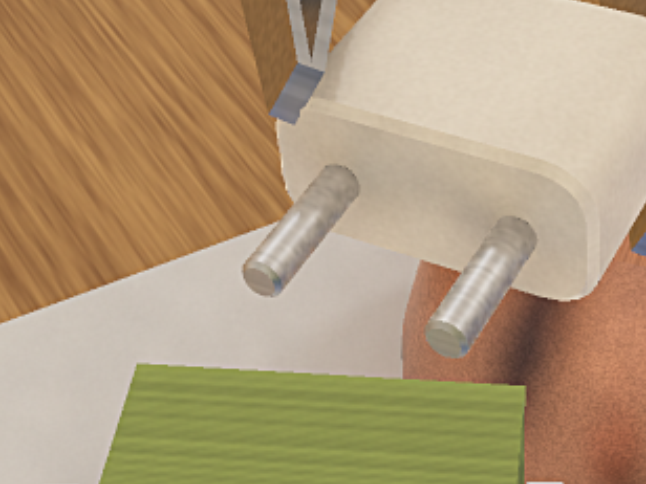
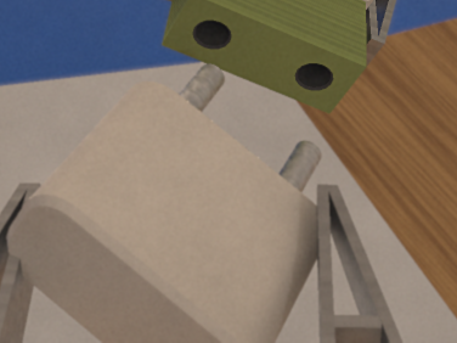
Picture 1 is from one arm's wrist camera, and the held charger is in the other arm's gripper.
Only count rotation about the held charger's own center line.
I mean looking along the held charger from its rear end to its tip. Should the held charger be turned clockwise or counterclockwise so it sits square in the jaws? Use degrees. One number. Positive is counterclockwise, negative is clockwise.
31
